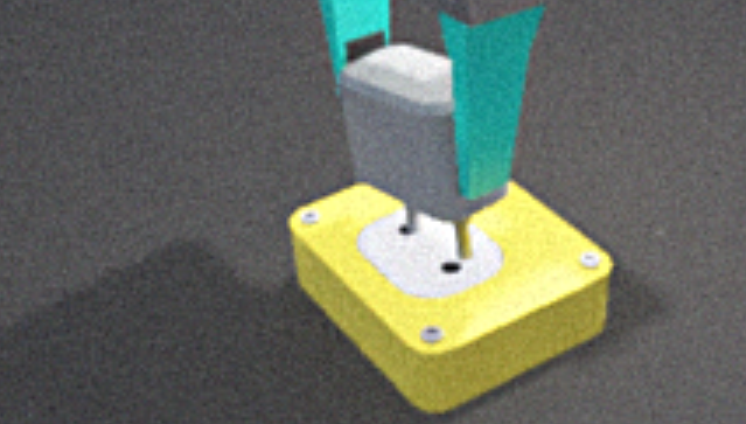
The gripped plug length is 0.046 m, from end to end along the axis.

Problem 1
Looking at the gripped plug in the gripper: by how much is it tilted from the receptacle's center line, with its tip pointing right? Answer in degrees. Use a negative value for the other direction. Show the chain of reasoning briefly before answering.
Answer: Tip at (440, 243)
30 mm back along its center line: (423, 135)
If it were straight, that would be at (436, 139)
The difference has a component of 12.3 px left
At about 4.42 px/mm, that's 12.3 / 4.42 = 2.8 mm
Its top leans asin(2.8 / 30) = 5° that way, so its tip points right
Final answer: +5
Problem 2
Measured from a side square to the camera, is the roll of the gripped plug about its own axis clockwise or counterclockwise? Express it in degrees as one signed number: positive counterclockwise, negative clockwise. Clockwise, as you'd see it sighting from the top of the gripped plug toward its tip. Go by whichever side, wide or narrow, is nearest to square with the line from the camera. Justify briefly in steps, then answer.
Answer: Across its tip, its midline runs from (433, 246) to (446, 239)
Square to the camera, that would run from (431, 244) to (448, 242)
So it's rolled about 36° counterclockwise
Final answer: +36
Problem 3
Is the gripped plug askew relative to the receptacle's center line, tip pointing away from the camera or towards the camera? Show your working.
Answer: If it were straight, the gripped plug would be seen about 53° from end-on
It's seen about 57° from end-on
Its top leans 57 - 53 = 4° away from the camera, so its tip points towards the camera
Final answer: towards
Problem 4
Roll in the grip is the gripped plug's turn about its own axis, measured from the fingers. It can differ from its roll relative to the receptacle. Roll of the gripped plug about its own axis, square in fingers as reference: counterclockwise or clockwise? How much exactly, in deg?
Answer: 3° counterclockwise
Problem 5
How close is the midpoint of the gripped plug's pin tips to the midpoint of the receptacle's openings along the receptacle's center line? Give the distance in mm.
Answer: 2.0 mm
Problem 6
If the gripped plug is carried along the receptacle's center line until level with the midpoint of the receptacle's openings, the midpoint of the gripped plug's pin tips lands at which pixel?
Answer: (440, 249)
